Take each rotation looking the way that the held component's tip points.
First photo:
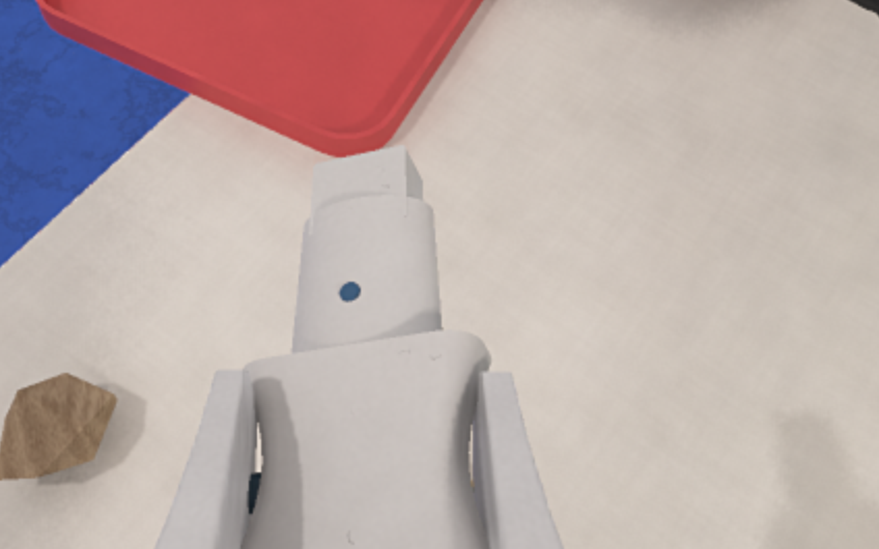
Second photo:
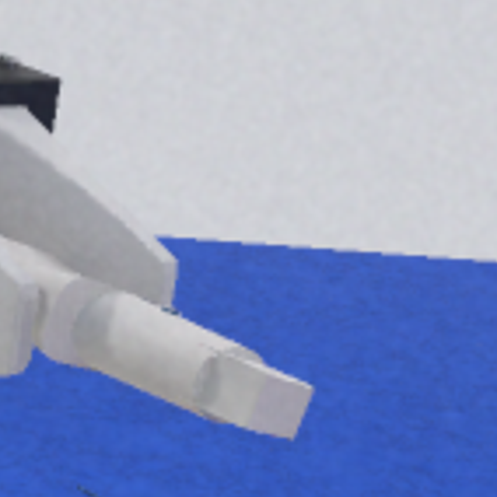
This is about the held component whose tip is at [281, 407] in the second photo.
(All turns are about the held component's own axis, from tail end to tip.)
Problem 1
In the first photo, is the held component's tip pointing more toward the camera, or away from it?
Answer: Away
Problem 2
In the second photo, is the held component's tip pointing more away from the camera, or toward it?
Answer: Toward
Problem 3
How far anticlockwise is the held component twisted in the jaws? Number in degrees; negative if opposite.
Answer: 19
